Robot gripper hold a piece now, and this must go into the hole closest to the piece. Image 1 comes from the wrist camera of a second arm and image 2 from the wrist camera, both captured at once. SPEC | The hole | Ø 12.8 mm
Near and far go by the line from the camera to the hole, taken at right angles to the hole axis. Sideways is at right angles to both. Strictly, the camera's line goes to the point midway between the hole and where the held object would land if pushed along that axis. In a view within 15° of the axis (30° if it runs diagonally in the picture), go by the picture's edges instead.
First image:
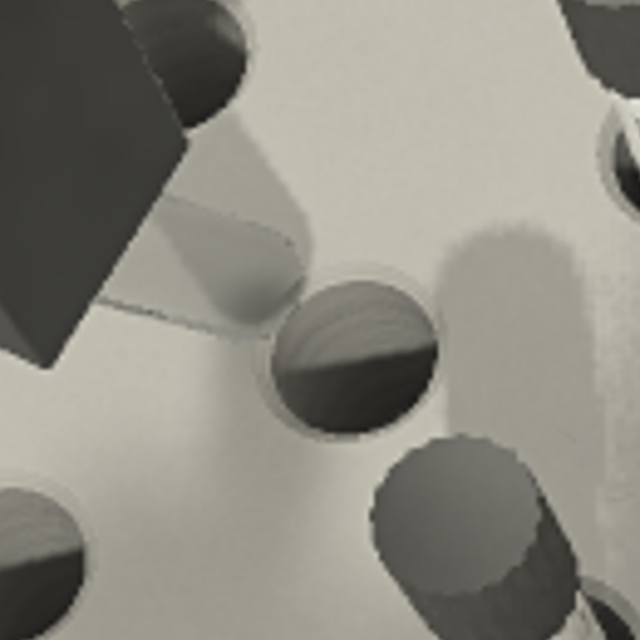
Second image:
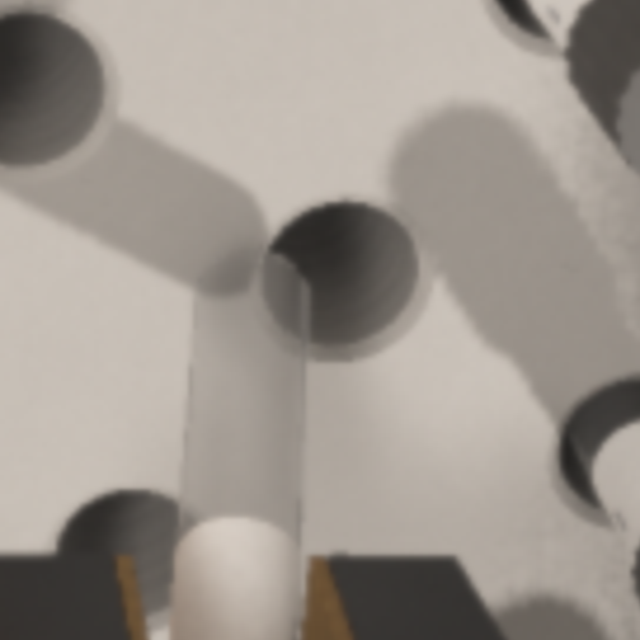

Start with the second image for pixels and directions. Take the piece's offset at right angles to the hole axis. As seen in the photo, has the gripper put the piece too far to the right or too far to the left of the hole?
It has put it too far to the left.
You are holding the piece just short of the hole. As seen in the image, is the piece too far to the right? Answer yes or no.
No
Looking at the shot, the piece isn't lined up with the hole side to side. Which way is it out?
Left
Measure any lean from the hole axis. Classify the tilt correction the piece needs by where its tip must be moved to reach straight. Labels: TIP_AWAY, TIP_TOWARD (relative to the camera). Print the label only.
TIP_AWAY
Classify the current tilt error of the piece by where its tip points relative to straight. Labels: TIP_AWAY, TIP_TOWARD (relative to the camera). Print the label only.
TIP_TOWARD
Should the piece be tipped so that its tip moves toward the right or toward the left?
Its tip should move toward the left.
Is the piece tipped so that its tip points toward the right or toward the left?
Its tip points toward the right.
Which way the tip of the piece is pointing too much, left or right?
It points too much to the right.
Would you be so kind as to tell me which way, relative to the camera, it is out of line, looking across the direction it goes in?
Toward the camera
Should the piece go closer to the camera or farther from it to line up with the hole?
Farther
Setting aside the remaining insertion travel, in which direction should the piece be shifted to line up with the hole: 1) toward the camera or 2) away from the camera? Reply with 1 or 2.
2
